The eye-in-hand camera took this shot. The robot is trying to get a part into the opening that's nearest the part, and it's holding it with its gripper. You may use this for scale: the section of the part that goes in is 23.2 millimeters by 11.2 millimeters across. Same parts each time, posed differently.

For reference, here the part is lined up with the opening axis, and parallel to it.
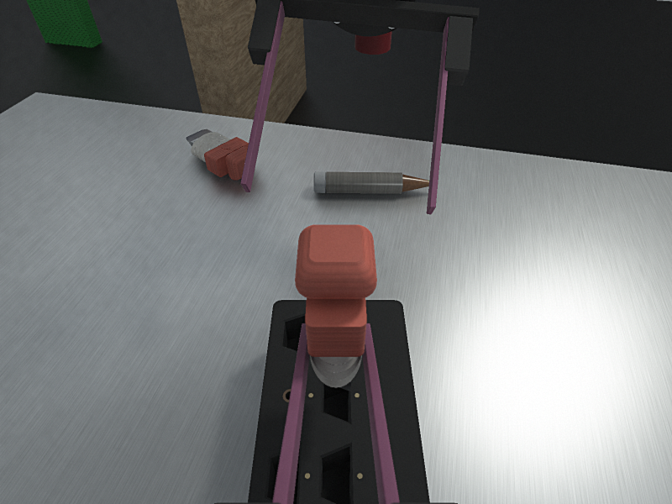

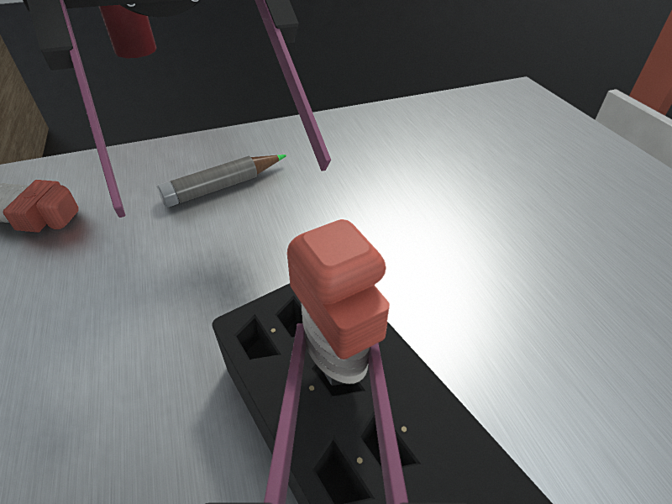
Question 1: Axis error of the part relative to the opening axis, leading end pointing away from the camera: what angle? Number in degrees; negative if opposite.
0
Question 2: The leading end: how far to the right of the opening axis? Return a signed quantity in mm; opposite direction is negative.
0.0
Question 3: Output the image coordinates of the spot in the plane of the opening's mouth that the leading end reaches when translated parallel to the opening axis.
[334, 374]

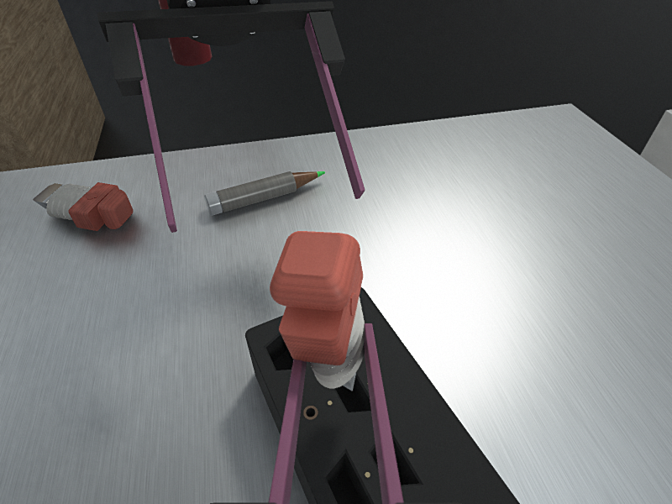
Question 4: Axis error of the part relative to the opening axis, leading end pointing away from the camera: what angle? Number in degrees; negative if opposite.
4
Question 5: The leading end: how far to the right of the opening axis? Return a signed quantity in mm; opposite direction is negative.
-3.1
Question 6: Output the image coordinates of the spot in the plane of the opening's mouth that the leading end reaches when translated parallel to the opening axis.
[344, 394]

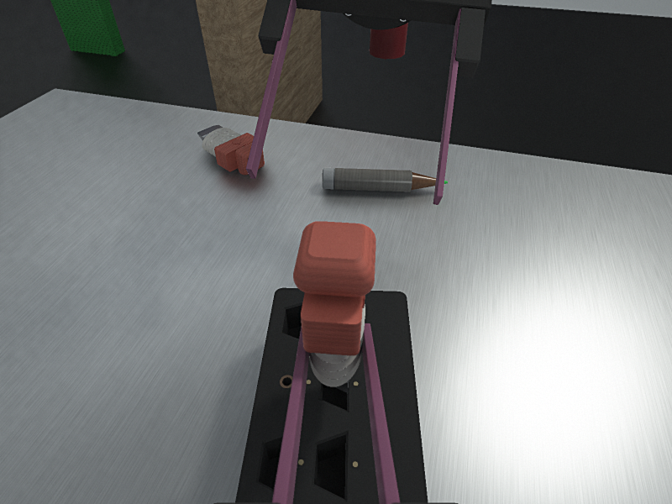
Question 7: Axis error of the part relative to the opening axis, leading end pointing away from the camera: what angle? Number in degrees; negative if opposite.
0
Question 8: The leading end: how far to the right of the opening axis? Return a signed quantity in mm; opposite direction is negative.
0.8
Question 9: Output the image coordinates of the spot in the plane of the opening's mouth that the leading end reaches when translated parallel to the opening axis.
[336, 388]
